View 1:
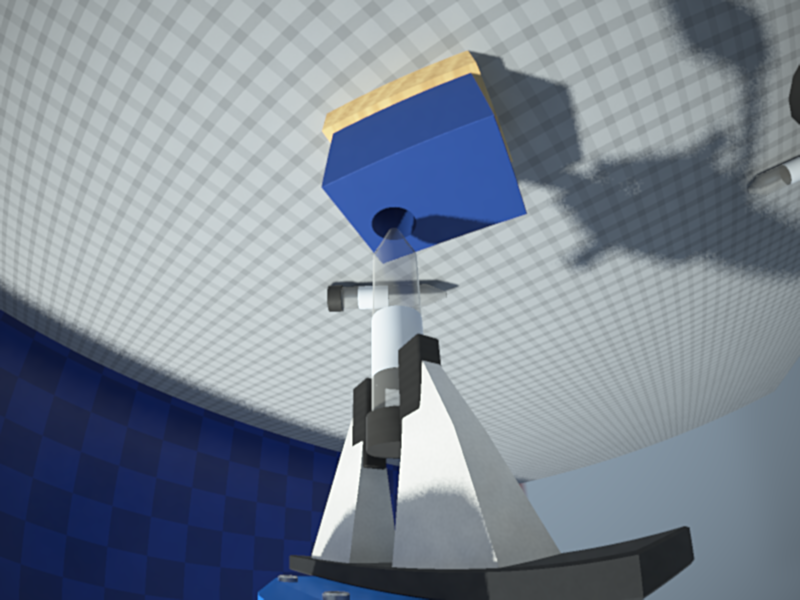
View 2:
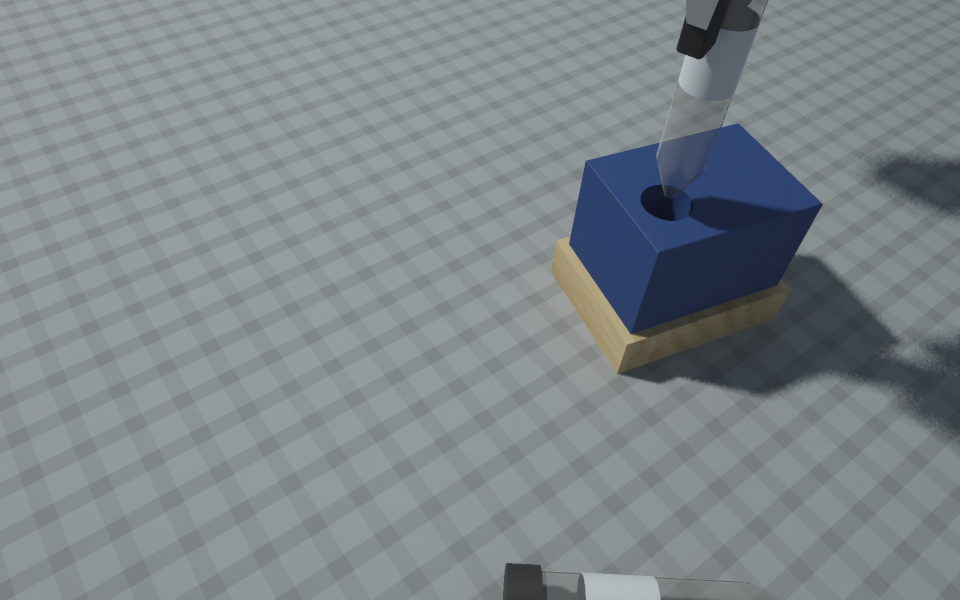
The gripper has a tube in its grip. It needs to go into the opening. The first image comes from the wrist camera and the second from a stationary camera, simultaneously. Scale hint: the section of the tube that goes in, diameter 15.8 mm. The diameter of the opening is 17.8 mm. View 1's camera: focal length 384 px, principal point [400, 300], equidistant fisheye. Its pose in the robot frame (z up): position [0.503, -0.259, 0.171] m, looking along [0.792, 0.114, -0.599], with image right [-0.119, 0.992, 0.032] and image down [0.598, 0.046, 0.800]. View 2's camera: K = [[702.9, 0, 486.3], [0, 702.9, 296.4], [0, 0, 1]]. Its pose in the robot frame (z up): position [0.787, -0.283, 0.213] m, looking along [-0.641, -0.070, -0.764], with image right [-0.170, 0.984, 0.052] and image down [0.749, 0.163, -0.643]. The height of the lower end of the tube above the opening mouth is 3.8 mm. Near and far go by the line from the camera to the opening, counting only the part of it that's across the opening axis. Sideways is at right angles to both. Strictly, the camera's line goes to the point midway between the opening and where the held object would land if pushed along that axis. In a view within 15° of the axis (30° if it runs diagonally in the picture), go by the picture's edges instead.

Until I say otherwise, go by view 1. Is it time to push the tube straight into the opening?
Yes. It's lined up and straight, so slide it straight in.
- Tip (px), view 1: [394, 231]
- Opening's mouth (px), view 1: [393, 224]
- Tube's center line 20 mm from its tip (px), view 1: [395, 270]
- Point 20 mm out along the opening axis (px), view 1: [395, 261]
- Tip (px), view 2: [670, 194]
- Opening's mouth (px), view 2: [666, 202]
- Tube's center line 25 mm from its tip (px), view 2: [691, 131]
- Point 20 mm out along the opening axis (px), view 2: [682, 154]
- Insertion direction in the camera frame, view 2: [-0.05, 0.64, 0.76]
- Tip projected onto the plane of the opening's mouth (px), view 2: [667, 203]
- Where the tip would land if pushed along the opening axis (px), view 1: [394, 225]
